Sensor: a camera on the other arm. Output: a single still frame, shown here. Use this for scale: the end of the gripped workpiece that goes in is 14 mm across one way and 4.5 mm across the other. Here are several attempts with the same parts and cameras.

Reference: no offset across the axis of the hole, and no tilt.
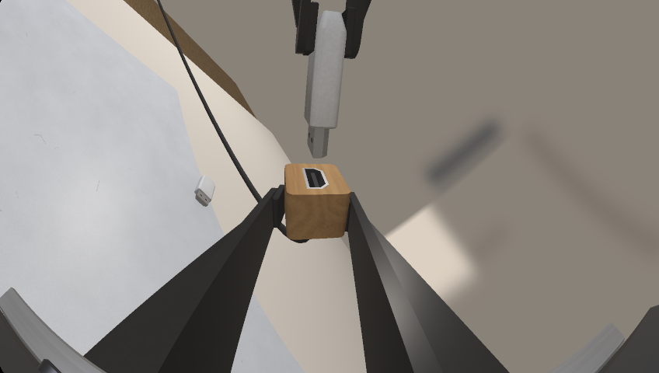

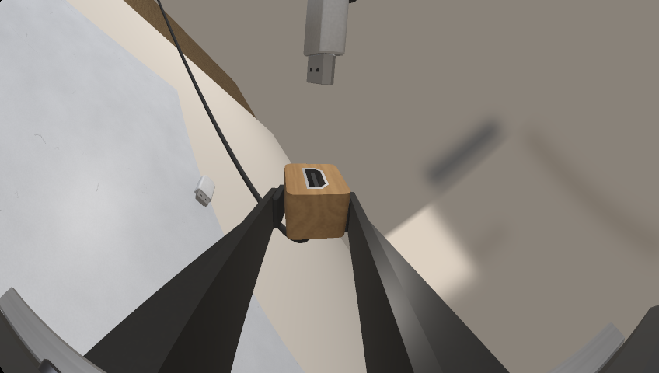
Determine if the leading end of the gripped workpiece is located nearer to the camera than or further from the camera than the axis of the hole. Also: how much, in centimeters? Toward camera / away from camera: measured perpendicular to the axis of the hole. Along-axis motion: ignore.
Further, 0.42 cm

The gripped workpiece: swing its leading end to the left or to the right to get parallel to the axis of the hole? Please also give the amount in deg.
Left, 1°

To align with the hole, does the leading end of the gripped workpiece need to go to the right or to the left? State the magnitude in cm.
Right, 0.06 cm

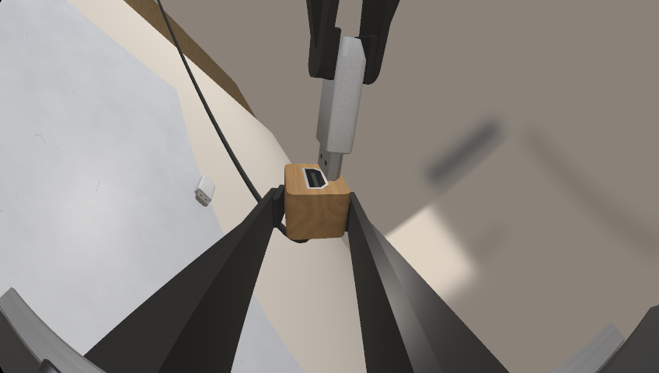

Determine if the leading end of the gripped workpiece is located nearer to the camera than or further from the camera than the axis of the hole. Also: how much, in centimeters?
Further, 0.02 cm

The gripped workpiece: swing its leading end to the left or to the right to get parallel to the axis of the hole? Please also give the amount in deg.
Right, 2°

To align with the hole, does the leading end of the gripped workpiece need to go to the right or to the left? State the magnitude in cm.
Left, 0.43 cm

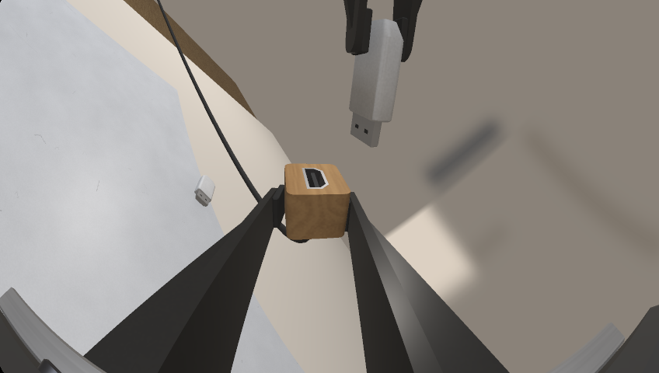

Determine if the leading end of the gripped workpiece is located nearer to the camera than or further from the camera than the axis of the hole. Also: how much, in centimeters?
Further, 1.14 cm

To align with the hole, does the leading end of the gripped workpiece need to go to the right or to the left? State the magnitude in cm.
Left, 1.55 cm

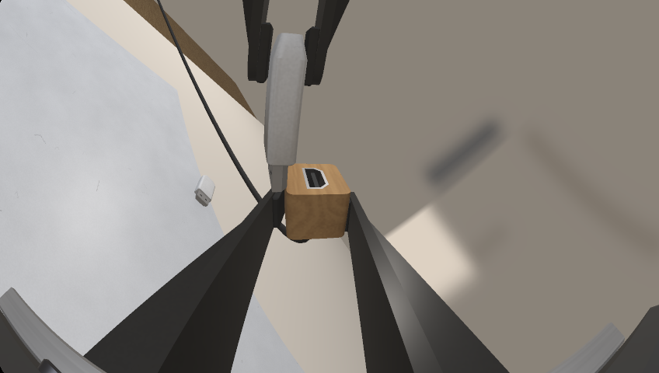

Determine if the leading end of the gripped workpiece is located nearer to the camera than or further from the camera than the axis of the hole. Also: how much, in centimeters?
Nearer, 0.47 cm

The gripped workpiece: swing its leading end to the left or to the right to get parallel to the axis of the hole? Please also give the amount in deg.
Right, 3°

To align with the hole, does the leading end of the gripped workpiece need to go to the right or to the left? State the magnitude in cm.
Right, 1.19 cm

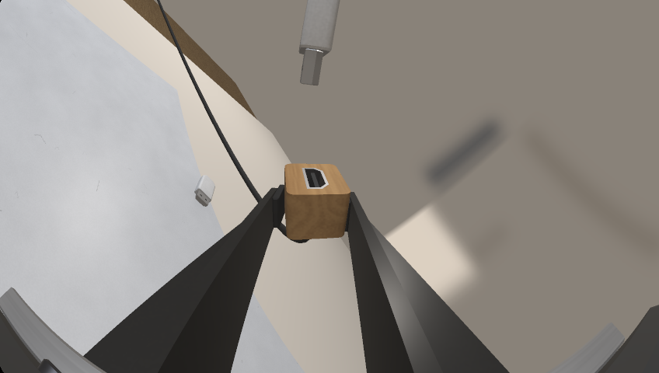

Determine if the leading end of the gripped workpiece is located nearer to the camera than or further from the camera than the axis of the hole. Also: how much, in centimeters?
Nearer, 0.44 cm

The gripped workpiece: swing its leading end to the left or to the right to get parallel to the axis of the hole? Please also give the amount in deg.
Right, 4°

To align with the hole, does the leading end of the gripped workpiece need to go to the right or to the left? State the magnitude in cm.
Right, 0.39 cm

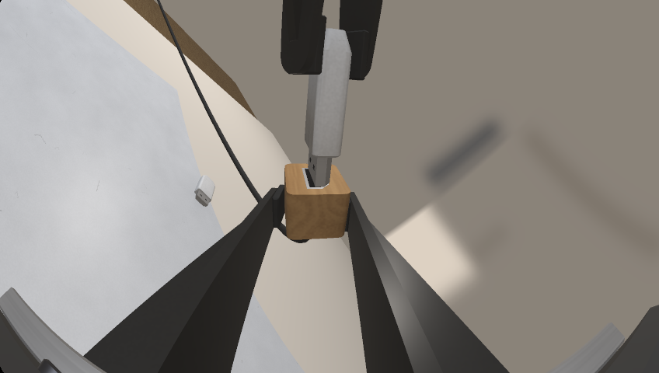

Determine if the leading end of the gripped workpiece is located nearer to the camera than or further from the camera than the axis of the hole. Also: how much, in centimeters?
Nearer, 0.55 cm

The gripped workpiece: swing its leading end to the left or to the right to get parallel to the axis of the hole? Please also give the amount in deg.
0°

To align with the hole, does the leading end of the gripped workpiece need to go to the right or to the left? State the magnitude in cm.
Left, 0.11 cm

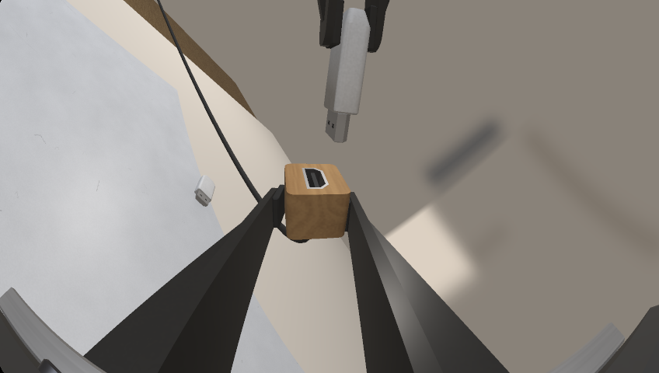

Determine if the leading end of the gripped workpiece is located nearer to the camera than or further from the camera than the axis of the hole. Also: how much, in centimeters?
Further, 0.53 cm

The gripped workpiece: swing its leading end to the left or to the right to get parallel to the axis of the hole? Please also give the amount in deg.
Right, 2°

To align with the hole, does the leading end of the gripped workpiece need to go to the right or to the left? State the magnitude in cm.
Left, 0.57 cm
